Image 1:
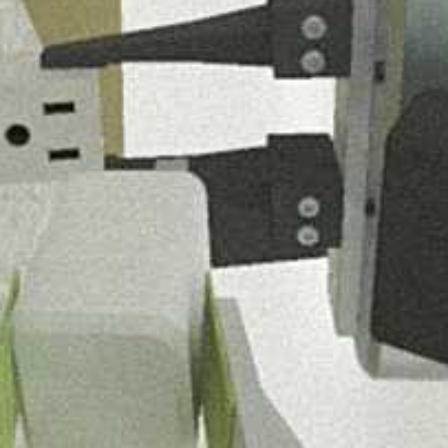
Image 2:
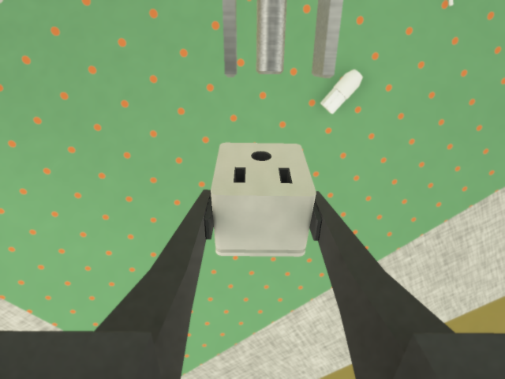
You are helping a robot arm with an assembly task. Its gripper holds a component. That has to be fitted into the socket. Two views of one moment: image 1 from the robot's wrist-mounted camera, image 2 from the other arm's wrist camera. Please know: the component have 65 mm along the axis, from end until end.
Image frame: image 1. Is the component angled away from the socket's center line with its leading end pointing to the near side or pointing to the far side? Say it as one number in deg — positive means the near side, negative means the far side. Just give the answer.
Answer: +1
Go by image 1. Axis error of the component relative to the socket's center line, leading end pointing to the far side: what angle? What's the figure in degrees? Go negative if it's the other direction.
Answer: -1
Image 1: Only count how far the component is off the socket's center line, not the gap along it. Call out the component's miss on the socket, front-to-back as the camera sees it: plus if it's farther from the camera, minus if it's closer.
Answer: -1 mm
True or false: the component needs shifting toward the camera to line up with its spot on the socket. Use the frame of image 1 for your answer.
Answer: False
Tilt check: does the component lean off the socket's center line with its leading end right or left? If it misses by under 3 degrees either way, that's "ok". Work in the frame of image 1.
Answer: right
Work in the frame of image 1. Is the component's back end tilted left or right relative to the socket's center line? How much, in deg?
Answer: left, 11 degrees
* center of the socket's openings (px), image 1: (41, 133)
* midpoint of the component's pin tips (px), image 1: (150, 187)
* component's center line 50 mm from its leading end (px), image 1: (114, 342)
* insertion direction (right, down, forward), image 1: [-0.01, -0.43, 0.90]
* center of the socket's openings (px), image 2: (261, 165)
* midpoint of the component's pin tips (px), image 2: (273, 75)
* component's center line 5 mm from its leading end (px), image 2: (274, 39)
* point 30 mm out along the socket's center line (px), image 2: (266, 53)
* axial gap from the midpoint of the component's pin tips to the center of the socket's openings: 31 mm
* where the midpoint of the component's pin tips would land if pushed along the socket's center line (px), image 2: (264, 222)
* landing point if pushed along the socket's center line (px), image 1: (140, 126)
